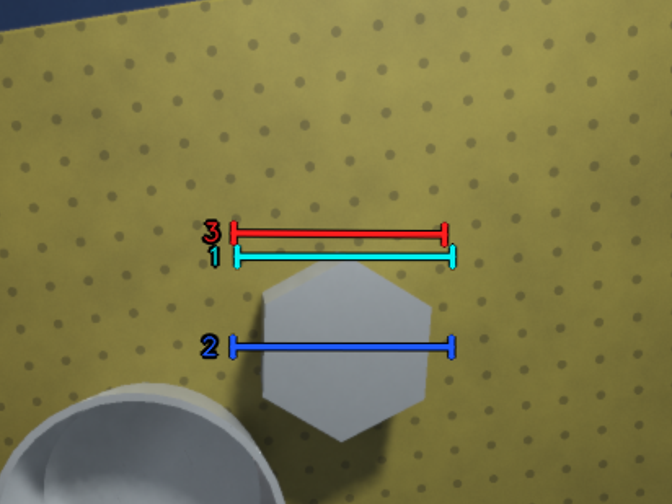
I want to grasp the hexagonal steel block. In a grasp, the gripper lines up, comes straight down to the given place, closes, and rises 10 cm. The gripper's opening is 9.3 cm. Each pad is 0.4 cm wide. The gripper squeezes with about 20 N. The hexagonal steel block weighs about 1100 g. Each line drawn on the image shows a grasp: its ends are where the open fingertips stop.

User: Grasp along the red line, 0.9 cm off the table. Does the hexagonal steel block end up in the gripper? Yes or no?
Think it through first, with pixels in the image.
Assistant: Open fingertips: (233, 233) and (444, 234)
Way in: clear.
Between the pads: nothing. They close 0.6 cm to the side of it.
Answer: No
